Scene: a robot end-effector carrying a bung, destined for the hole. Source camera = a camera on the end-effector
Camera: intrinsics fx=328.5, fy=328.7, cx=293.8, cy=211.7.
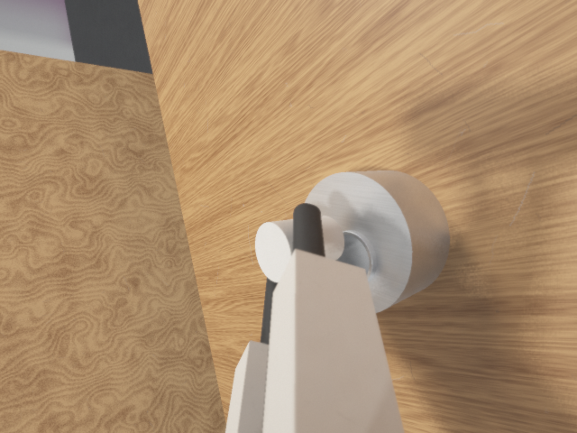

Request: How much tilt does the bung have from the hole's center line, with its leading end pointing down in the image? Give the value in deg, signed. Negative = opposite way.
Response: 0
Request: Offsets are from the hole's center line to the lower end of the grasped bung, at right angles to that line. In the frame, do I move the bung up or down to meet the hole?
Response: down
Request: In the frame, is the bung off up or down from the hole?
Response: up
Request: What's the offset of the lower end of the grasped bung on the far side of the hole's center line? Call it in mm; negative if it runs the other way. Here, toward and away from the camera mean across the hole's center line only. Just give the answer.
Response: 1.5
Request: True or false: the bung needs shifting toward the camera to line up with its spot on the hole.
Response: True
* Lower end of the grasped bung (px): [327, 238]
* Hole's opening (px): [348, 259]
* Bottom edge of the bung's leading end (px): [333, 260]
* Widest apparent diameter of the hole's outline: 50 px
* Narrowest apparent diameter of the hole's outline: 37 px
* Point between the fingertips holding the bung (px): [292, 241]
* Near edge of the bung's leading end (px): [343, 233]
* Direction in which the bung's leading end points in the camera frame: [0.77, -0.12, 0.63]
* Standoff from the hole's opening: 9.8 mm
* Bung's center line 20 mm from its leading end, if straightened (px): [298, 245]
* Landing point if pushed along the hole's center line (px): [339, 235]
